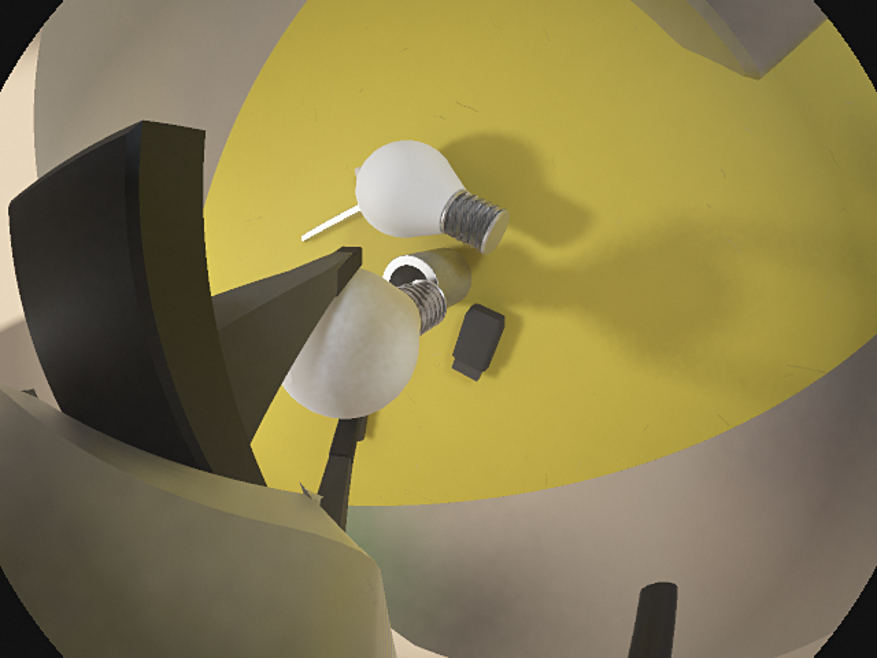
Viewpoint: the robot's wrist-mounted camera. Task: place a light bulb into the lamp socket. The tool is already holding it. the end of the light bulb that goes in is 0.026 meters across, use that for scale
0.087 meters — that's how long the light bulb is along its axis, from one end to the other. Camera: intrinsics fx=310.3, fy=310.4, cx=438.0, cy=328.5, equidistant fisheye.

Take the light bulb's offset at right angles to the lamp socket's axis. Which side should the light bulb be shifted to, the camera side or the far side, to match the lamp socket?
The far side, 9.0 mm.

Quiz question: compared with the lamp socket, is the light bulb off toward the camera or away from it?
Toward it

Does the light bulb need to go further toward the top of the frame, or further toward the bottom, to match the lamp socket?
Further toward the top
